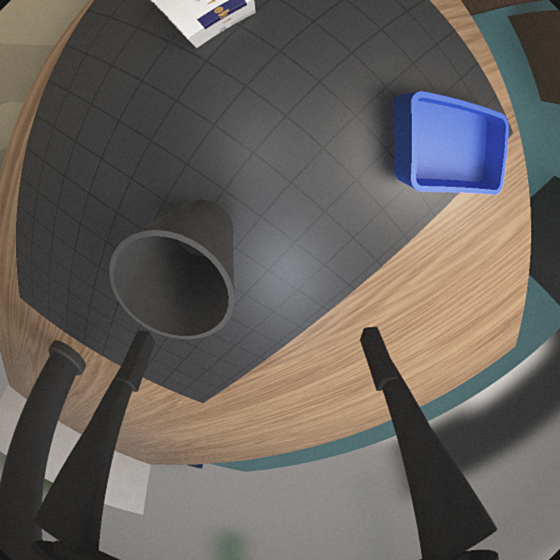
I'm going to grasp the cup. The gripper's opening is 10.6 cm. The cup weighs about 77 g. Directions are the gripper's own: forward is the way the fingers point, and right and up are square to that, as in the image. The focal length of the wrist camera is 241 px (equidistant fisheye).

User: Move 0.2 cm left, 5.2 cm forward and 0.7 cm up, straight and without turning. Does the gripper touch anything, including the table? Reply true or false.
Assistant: false

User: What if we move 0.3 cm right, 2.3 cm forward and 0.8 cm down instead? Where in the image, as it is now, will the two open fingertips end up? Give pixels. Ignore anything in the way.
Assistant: [174, 316] and [352, 313]

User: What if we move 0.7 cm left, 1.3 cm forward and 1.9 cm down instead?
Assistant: [160, 341] and [336, 340]

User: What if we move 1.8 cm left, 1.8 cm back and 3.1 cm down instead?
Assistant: [137, 392] and [323, 398]
